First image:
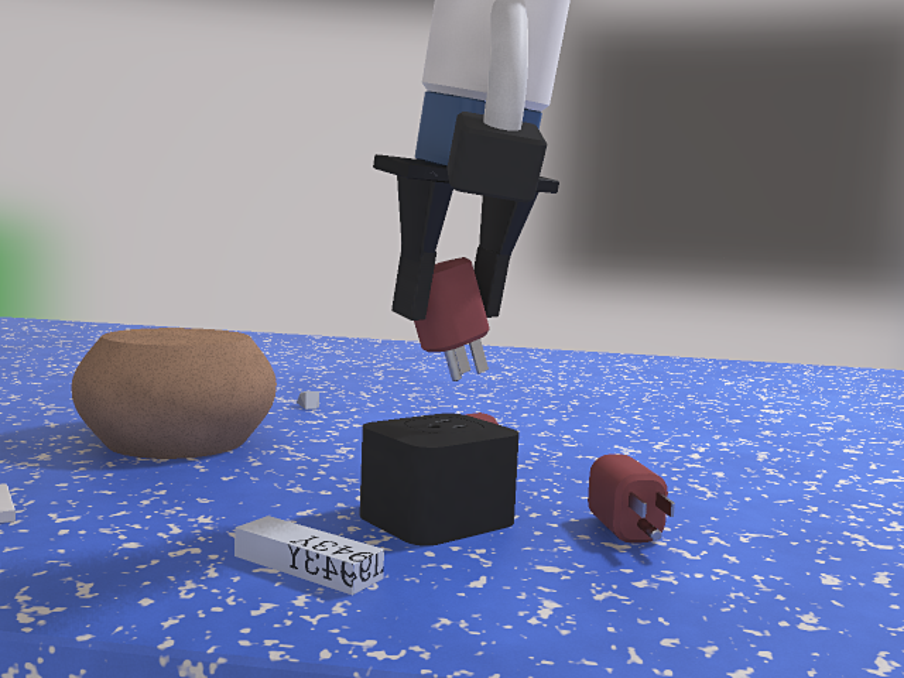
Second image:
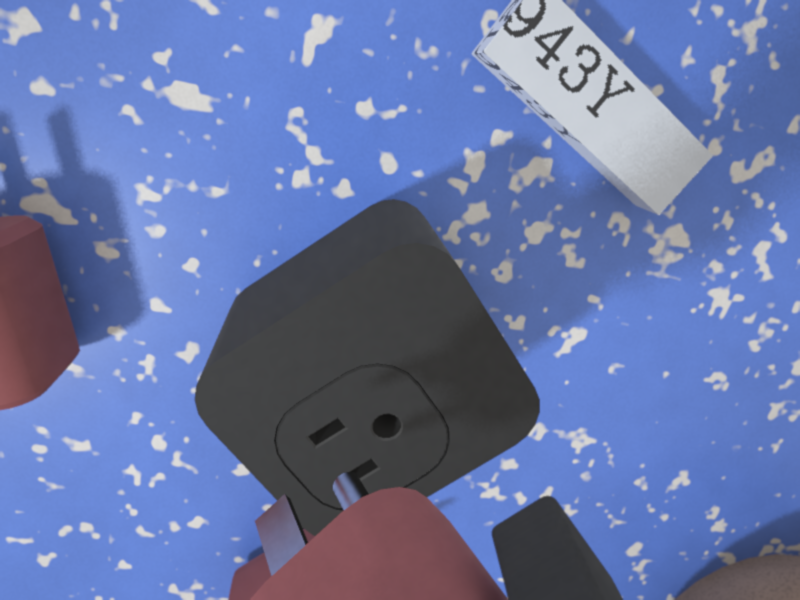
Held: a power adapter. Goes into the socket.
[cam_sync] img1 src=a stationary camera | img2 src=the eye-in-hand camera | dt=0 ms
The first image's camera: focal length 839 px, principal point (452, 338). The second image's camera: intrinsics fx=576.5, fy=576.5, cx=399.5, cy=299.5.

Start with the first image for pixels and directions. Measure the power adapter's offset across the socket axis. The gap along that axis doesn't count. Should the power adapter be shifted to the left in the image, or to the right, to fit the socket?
It should be shifted to the left.

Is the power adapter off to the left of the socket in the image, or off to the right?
It's off to the right.

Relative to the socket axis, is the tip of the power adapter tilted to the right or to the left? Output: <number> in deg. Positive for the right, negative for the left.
18

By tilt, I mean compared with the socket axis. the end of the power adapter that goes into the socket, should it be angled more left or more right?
left

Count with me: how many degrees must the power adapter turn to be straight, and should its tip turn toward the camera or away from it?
2 degrees, toward the camera.

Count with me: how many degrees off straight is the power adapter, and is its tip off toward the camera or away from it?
2 degrees, away from the camera.

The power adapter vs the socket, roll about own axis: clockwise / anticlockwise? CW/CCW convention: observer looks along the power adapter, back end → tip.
anticlockwise

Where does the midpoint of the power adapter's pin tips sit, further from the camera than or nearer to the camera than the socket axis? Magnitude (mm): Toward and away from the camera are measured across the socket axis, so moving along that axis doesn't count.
3 mm nearer
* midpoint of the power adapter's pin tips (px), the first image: (466, 376)
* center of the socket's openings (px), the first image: (444, 424)
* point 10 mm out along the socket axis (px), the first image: (445, 404)
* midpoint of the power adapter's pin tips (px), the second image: (319, 505)
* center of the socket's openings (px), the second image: (363, 441)
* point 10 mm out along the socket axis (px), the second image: (366, 470)
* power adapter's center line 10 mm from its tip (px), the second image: (338, 546)
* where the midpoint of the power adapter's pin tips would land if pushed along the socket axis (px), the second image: (321, 425)
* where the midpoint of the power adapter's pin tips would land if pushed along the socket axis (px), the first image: (463, 427)
